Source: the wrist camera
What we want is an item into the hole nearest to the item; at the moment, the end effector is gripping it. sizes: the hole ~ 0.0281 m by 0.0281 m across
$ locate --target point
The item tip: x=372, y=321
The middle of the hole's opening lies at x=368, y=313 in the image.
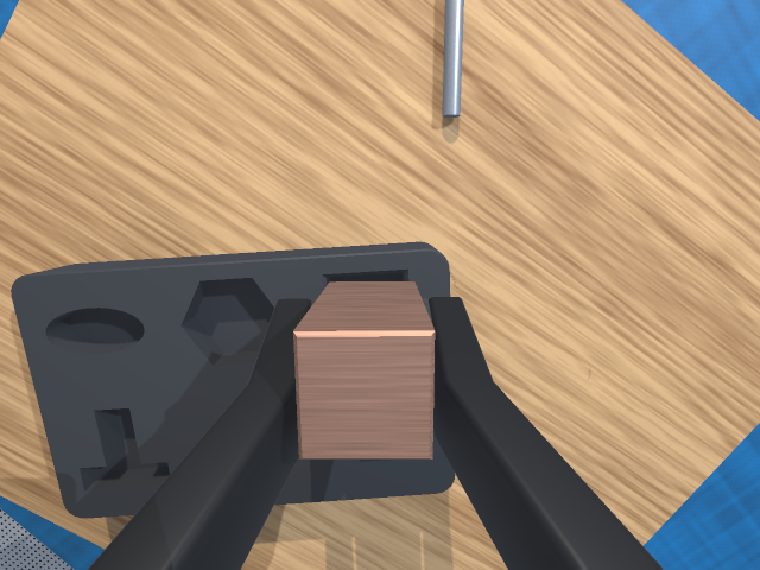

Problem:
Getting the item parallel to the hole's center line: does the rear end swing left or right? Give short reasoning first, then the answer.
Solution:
Leading end at x=372, y=321
50 mm back along its center line: x=366, y=385
If it were straight, that would be at x=374, y=390
The difference has a component of 8.4 px left
At about 4.7 px/mm, that's 8.4 / 4.7 = 1.8 mm
Its rear end leans asin(1.8 / 50) = 2° that way, so its leading end points right
Answer: right
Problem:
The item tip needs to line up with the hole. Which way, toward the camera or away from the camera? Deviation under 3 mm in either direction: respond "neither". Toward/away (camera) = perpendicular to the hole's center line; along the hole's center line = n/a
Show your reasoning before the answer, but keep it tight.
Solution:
Leading end at x=372, y=321, hole at x=368, y=313
Gap along the axis ≈ 13.7 mm
Pushed straight in, it lands at x=372, y=310
Its miss has a component of 2.7 px toward the camera
Scale that way ≈ 2.66 px/mm
Offset = 2.7 / 2.66 = 1.0 mm
Answer: neither
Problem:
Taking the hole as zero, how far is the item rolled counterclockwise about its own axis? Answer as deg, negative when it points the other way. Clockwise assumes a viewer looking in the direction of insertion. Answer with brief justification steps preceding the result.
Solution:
Across its leading end, its midline runs from x=333, y=322 to x=411, y=321
Matched to the hole, that would run from x=334, y=324 to x=411, y=319
So it's rolled about 3° clockwise
Answer: -3
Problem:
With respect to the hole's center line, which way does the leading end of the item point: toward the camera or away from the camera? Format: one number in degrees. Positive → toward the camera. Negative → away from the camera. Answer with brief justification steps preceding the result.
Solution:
If it were straight, the item would be seen about 17° from end-on
It's seen about 16° from end-on
Its rear end leans 17 - 16 = 1° toward the camera, so its leading end points away from the camera
Answer: -1
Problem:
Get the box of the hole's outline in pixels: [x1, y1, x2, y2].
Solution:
[325, 273, 408, 352]
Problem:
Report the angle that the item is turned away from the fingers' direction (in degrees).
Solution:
28°
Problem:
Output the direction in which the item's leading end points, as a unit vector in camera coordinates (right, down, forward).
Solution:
[0.01, -0.18, 0.98]
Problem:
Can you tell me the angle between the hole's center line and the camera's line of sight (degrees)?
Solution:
16°
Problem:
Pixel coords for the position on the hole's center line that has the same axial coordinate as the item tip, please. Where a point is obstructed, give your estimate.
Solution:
x=367, y=324
